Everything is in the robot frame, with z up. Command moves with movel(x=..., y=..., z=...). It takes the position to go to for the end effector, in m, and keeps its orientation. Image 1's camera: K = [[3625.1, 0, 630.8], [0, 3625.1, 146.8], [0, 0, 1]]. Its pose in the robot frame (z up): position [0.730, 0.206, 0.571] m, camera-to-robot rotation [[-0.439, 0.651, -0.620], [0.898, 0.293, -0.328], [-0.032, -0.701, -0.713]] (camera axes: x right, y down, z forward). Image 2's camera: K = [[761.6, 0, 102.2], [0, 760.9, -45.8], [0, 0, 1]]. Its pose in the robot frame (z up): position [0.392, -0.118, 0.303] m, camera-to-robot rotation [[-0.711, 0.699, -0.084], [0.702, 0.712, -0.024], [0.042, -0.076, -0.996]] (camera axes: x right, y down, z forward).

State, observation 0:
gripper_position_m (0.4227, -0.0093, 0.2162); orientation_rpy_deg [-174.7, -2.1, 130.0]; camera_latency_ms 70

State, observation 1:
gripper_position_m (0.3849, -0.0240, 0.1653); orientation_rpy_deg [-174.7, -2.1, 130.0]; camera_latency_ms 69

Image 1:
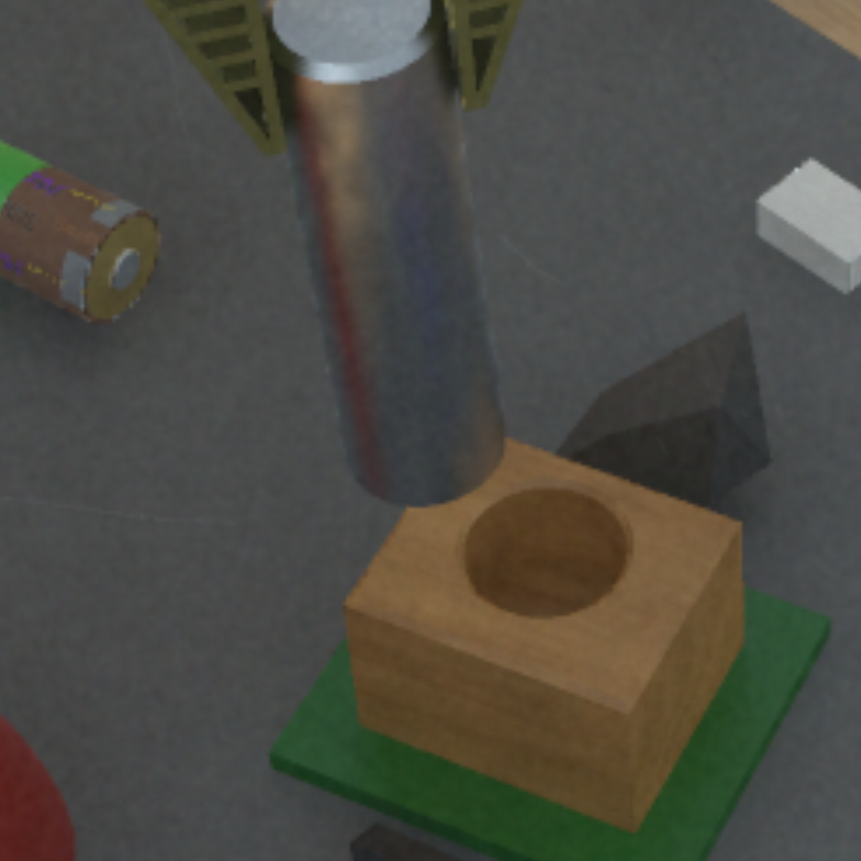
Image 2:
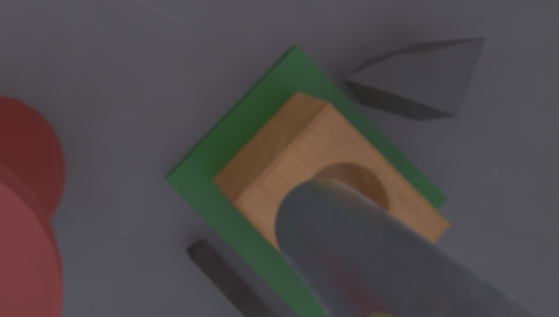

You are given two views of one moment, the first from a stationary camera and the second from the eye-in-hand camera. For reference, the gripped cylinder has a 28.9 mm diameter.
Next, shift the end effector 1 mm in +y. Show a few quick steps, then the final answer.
Now at (0.3849, -0.0240, 0.1653)
Move by (0.0000, 0.0010, 0.0000)
x: 0.3849 + 0.0000 = 0.3849
y: -0.0240 + 0.0010 = -0.0230
z: 0.1653 + 0.0000 = 0.1653
Answer: movel(x=0.3849, y=-0.0230, z=0.1653)

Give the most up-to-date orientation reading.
[-174.7, -2.1, 130.0]

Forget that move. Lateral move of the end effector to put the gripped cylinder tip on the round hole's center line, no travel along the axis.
movel(x=0.3736, y=-0.0080, z=0.1653)
